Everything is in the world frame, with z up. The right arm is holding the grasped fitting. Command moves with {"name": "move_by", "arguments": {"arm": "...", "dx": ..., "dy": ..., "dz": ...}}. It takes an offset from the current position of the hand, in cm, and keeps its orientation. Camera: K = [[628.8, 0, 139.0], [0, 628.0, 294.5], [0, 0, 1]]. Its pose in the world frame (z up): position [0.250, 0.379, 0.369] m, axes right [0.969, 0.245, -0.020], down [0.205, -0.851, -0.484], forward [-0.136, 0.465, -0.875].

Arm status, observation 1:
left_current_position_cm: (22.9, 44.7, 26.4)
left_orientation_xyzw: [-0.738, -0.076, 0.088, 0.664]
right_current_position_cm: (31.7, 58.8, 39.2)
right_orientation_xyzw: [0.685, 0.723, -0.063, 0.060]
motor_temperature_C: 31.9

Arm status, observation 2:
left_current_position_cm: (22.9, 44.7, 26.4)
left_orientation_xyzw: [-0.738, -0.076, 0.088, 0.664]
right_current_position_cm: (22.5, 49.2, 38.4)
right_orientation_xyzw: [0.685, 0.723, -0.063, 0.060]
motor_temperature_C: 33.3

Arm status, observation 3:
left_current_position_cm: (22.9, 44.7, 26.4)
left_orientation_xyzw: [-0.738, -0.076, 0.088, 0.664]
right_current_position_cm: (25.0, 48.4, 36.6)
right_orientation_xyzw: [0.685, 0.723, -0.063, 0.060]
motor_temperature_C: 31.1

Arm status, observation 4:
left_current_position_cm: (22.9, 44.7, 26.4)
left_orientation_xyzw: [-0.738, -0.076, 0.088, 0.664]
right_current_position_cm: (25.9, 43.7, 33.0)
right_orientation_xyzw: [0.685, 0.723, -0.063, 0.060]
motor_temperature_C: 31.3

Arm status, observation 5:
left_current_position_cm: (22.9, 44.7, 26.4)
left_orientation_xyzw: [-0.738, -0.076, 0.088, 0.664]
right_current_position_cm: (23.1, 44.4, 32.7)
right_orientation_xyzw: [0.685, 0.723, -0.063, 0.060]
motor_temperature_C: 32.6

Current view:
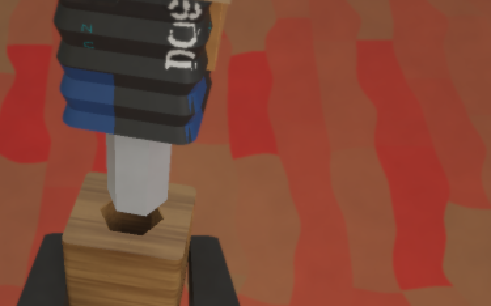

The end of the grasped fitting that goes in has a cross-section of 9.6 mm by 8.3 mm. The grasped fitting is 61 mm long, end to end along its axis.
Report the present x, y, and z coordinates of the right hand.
(23.1, 44.4, 32.7)
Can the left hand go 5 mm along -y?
{"name": "move_by", "arguments": {"arm": "left", "dx": 0.0, "dy": -0.5, "dz": 0.0}}
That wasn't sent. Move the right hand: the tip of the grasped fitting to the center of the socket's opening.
{"name": "move_by", "arguments": {"arm": "right", "dx": -0.2, "dy": 0.3, "dz": -1.0}}
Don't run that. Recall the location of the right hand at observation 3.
(25.0, 48.4, 36.6)
